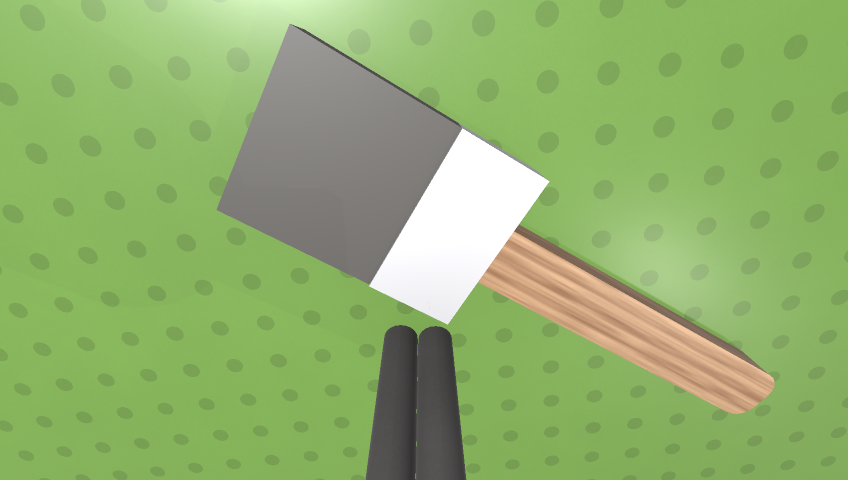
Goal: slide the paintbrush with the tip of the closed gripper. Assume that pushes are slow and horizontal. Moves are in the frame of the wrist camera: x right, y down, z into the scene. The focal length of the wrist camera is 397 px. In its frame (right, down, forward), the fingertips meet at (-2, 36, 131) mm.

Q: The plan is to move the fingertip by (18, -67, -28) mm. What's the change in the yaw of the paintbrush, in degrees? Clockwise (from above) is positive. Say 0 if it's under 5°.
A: 31

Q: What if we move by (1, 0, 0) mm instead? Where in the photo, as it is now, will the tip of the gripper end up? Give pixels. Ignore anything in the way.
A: (421, 348)

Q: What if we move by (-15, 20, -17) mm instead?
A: (365, 434)
